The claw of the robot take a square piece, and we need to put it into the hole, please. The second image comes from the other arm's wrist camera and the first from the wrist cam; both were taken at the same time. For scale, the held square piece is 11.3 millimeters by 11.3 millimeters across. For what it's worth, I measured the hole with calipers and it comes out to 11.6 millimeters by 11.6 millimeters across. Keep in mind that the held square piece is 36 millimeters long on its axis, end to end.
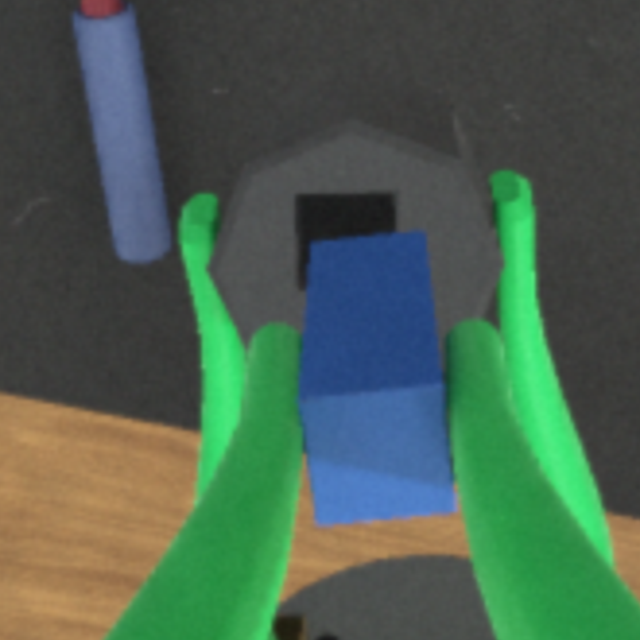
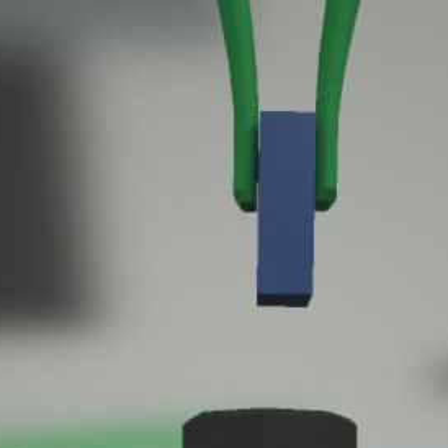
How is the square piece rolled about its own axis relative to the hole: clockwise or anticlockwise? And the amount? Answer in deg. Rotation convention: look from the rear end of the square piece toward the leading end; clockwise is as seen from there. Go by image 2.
Anticlockwise, 5 degrees

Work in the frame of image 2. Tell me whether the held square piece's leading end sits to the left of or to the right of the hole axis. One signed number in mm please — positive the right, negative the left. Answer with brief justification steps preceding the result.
Leading end at (283, 301), hole at (265, 421)
Gap along the axis ≈ 25.7 mm
Pushed straight in, it lands at (282, 422)
Its miss has a component of 17.6 px to the right
Scale that way ≈ 4.8 px/mm
Offset = 17.6 / 4.8 = 3.7 mm
Final answer: 3.7

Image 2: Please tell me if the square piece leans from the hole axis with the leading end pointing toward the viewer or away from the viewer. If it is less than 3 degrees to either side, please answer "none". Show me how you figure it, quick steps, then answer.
Leading end at (283, 301)
30 mm back along its center line: (285, 156)
If it were straight, that would be at (284, 161)
The difference has a component of 5.2 px toward the viewer
At about 2.47 px/mm, that's 5.2 / 2.47 = 2.1 mm
Its rear end leans asin(2.1 / 30) = 4° that way, so its leading end points away from the viewer
Final answer: Away

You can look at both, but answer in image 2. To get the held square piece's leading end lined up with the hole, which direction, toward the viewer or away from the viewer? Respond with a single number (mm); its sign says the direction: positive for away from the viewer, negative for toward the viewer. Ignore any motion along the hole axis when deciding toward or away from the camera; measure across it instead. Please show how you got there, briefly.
Image 2: leading end at (283, 301), hole at (265, 421)
Image 1: leading end at (374, 288), hole at (345, 242)
Let g be the gap along the axis, d the offset away from image 2's camera, and s the offset to the right in image 2
s ≈ 3.7 mm
In image 2 it looks 25.3 mm out along the axis: 0.99 g - 0.12 d = 25.3
In image 1 it looks 4.3 mm out along the axis: 0.27 g - 0.95 d - 0.16 s = 4.3
Solving: g = 25.8 mm, d = 2.2 mm
Final answer: -2.2
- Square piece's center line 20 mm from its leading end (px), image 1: (376, 371)
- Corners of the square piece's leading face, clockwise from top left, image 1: (311, 241), (425, 229), (436, 334), (325, 346)
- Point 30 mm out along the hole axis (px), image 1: (338, 325)
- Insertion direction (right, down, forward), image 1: [0.04, -0.31, 0.95]
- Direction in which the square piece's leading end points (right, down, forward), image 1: [0.02, -0.37, 0.93]
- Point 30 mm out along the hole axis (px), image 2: (266, 277)
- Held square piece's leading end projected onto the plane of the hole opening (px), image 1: (375, 222)

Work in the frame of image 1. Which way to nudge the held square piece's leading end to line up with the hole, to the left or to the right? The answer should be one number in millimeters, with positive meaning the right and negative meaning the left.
-3.4

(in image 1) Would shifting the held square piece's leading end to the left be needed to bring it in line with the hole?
Yes
